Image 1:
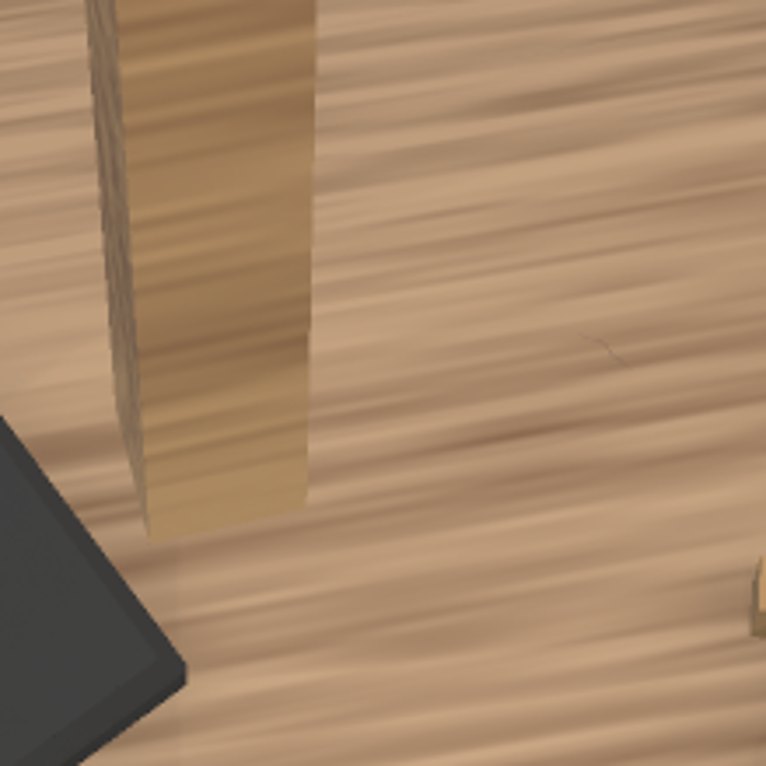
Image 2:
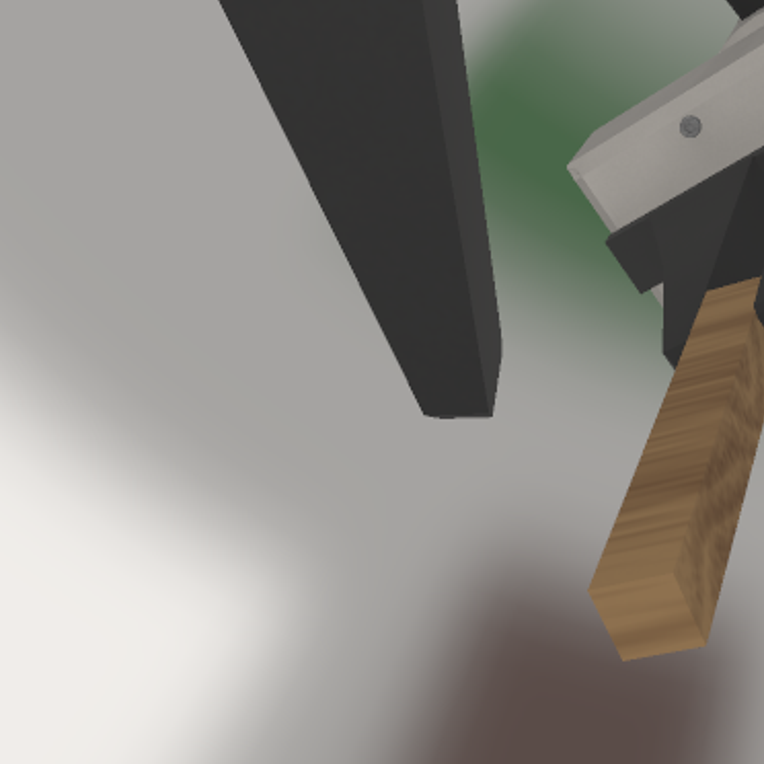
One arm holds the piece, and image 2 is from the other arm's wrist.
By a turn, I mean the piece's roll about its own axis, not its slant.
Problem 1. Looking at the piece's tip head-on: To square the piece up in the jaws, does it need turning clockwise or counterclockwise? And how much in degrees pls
counterclockwise, 12.5°
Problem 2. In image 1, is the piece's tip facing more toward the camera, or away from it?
away
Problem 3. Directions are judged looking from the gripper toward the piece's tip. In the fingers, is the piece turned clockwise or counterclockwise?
counterclockwise
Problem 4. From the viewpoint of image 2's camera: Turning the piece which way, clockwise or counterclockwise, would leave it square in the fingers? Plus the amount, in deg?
counterclockwise, 12.5°
